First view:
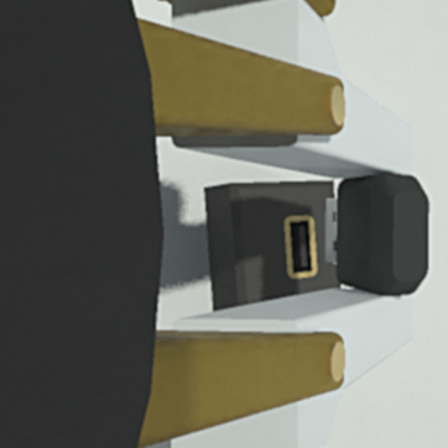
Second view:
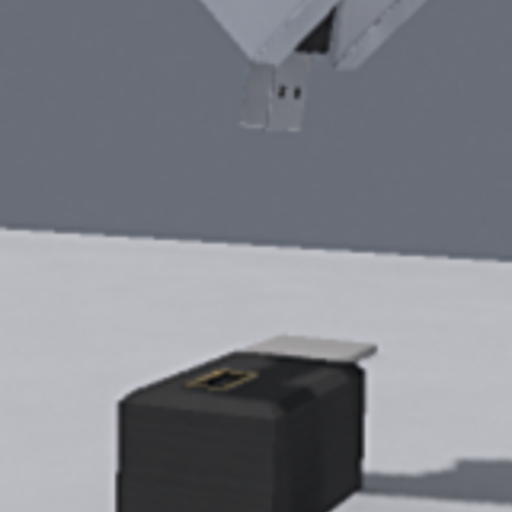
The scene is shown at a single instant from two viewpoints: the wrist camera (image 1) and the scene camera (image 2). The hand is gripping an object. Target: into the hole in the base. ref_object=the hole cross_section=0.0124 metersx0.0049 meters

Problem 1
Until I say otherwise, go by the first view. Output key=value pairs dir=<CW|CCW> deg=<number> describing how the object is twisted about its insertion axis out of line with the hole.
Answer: dir=CW deg=4
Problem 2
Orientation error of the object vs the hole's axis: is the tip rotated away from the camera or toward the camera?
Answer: away
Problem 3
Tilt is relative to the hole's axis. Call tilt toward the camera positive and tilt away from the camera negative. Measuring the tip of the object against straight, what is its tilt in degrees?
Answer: -7°
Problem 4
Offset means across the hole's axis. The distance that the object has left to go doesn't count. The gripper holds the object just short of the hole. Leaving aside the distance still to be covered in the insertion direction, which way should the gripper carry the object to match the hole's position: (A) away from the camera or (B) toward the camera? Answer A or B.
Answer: A
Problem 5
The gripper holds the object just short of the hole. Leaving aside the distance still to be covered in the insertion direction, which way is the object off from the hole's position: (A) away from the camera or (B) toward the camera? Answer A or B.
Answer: B
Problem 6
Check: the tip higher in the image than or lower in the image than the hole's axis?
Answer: higher
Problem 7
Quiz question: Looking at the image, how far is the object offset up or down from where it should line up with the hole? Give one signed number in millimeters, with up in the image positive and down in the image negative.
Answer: +3.5 mm
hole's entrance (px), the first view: (300, 246)
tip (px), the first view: (337, 230)
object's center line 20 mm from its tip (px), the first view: (373, 233)
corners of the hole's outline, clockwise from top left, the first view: (289, 221), (308, 220), (312, 271), (292, 273)
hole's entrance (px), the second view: (223, 379)
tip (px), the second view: (270, 127)
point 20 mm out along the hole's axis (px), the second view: (226, 252)
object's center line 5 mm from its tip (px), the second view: (275, 94)
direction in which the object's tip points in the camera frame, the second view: [-0.16, 0.98, 0.11]
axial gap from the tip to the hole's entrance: 39.6 mm
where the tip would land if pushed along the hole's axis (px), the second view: (262, 389)
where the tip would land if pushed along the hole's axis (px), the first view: (264, 231)
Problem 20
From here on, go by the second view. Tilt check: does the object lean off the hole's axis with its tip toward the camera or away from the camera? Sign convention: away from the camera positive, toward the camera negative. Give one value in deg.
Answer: 2
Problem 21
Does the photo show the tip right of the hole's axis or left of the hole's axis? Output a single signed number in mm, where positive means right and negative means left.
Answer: 6.1
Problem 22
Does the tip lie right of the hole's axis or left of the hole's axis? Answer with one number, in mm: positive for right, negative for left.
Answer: 6.1
